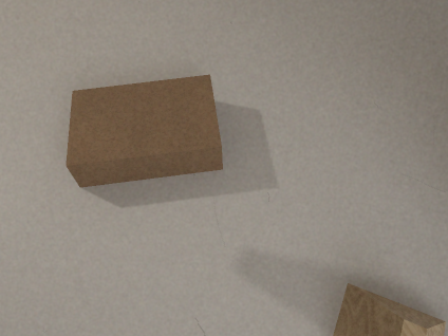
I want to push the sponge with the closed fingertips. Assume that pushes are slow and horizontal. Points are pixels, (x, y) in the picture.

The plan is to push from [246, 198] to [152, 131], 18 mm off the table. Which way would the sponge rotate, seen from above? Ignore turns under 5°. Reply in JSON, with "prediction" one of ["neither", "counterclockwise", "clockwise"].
{"prediction": "counterclockwise"}
